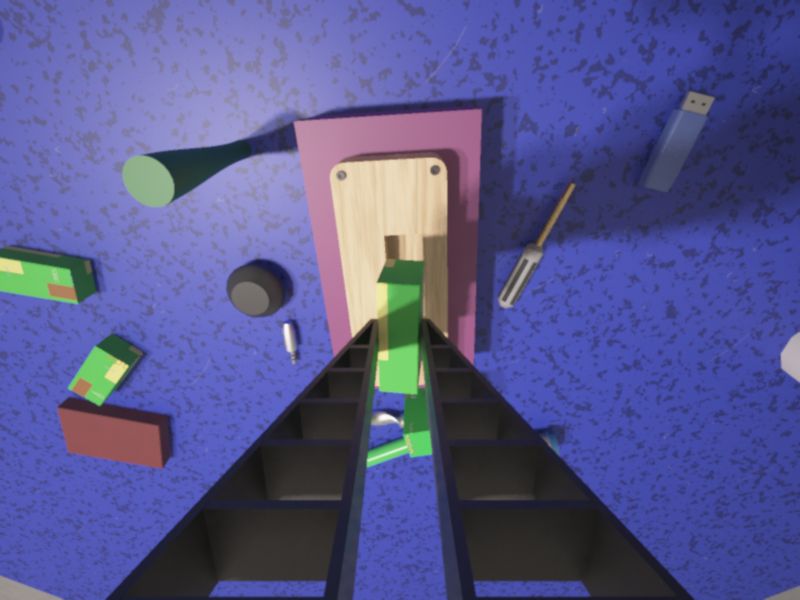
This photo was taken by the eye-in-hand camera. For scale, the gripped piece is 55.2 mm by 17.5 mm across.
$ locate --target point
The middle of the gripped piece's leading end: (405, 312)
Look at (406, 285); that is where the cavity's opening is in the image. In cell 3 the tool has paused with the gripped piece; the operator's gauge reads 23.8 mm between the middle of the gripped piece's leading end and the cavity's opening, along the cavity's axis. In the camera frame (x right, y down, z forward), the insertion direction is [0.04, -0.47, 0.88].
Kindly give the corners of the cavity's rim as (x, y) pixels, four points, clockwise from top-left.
(383, 235), (422, 233), (425, 330), (391, 331)

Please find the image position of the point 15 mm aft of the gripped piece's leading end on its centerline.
(401, 328)

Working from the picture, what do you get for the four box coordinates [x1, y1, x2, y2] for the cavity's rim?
[383, 233, 425, 331]

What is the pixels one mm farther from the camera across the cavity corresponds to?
1.7

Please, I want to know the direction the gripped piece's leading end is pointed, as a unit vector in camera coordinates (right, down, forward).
[0.13, -0.46, 0.88]

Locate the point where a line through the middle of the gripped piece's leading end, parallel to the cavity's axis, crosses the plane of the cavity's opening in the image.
(406, 290)

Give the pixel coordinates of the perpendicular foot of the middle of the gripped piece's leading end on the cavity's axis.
(405, 307)

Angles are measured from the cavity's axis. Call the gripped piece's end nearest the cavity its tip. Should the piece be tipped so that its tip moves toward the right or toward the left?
Its tip should move toward the left.

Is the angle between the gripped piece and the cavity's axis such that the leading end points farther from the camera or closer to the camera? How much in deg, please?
0.1° farther

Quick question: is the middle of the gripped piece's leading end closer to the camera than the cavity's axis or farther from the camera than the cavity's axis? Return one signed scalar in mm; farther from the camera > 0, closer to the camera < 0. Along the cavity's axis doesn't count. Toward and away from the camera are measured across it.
3

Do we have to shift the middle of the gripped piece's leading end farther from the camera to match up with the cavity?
no

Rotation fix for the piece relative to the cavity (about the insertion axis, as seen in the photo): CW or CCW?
CCW

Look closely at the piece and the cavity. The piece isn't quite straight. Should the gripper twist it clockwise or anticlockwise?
anticlockwise
